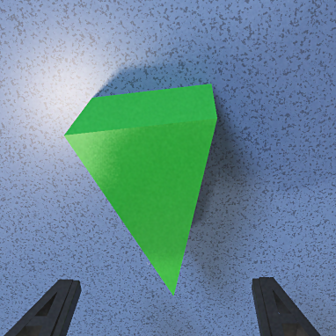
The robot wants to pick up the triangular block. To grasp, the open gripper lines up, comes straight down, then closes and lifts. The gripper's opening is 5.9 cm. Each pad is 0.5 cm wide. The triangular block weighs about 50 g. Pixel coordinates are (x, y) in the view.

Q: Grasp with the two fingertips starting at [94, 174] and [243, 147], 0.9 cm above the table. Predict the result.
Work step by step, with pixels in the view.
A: Way in: clear.
The fingers overlap it by 2.7 cm from their tips.
Width at the pads: 2.9 cm
Once gripped, the pads press on it about 20° from head-on.
Weight: about 50 g
Center of mass: [157, 167], 0.3 cm horizontally from the middle of where it's gripped
The pads can hold that.
Answer: It's held firmly, and lifts cleanly.
